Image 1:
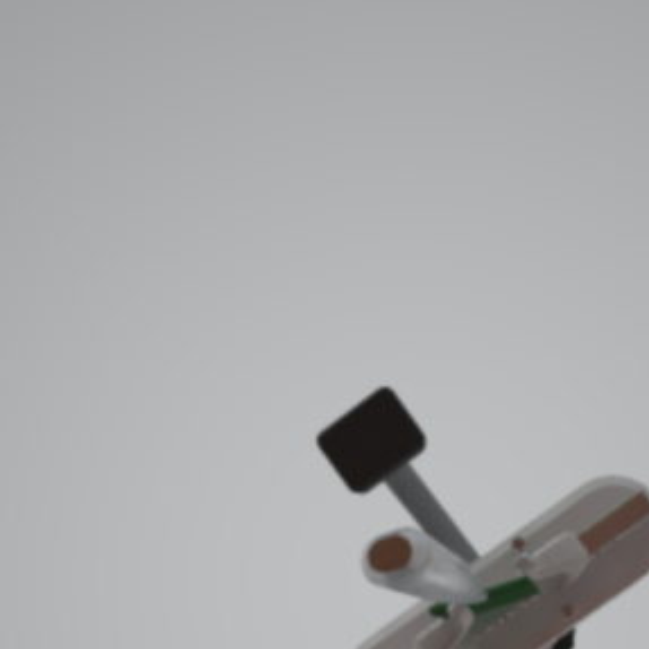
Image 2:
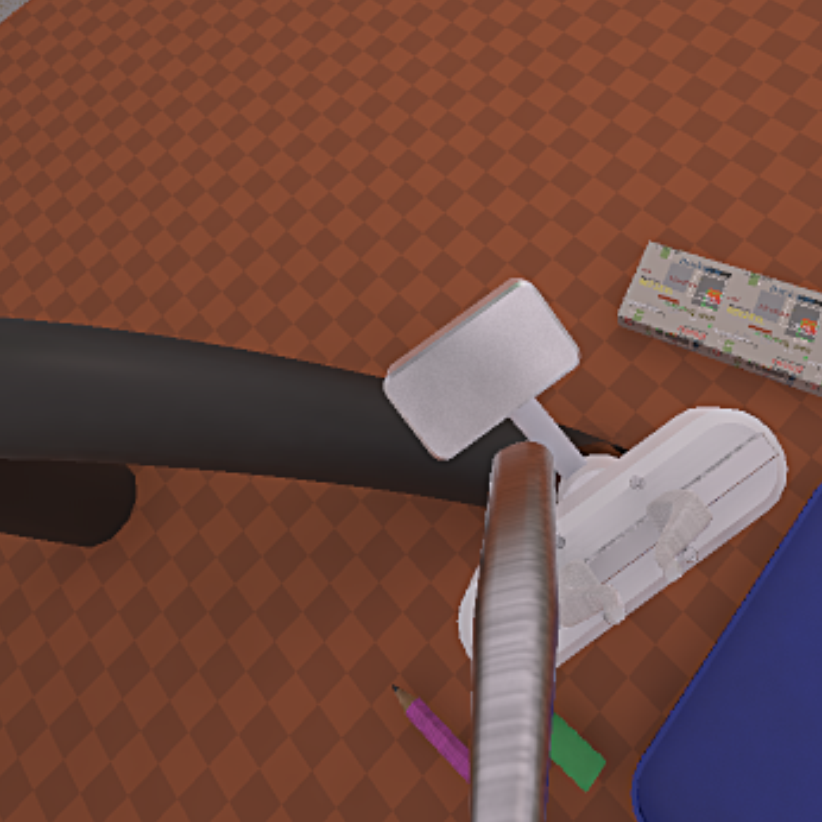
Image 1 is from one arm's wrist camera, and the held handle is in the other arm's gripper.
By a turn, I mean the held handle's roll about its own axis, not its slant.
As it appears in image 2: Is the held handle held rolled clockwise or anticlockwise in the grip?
Anticlockwise

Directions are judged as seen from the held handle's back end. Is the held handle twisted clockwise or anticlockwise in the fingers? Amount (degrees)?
Anticlockwise, 18°
